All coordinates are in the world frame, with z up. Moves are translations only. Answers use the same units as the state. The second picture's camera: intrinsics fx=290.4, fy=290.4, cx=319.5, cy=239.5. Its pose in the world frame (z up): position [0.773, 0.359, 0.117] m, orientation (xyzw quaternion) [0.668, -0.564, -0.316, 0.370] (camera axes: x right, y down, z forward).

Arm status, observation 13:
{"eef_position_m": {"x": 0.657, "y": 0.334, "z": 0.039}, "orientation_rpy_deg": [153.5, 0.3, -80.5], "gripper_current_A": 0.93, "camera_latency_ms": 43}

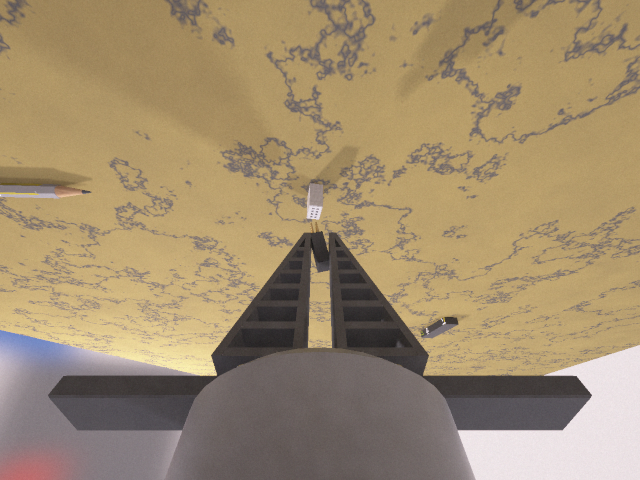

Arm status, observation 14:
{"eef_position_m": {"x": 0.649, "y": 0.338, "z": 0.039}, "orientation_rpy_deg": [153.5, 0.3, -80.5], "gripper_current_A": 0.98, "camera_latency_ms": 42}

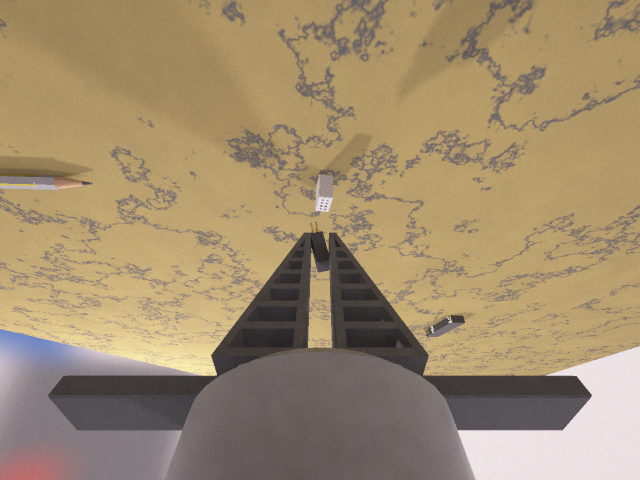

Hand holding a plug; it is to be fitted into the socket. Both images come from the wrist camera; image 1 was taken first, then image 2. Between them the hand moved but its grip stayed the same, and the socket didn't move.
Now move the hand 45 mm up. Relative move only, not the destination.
{"x": 0.000, "y": 0.000, "z": 0.045}
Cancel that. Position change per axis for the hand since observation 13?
{"x": -0.008, "y": 0.004, "z": 0.000}
